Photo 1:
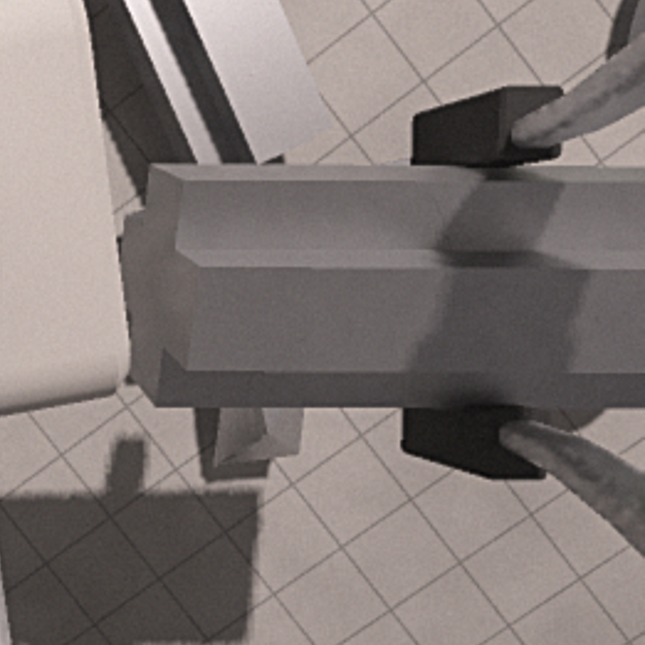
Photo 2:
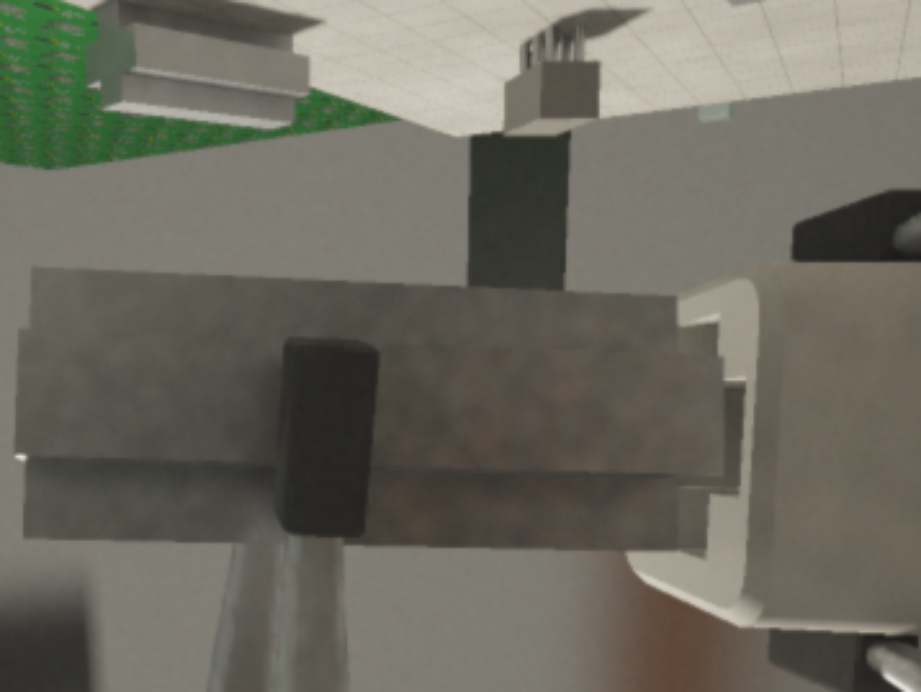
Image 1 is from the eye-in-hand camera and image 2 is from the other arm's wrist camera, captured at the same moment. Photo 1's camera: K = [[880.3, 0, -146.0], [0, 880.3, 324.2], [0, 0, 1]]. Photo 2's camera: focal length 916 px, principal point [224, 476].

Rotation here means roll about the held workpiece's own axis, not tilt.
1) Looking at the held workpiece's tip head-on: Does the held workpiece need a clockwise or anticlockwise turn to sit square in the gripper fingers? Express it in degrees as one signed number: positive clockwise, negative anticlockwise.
-16
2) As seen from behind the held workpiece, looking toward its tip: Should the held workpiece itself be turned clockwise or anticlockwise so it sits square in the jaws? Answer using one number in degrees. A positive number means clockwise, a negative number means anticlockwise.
+16
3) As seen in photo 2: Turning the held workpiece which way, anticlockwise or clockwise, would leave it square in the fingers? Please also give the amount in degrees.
clockwise, 16°
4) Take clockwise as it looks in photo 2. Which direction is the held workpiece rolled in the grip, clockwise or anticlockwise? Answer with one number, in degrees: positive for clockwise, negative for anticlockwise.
-16
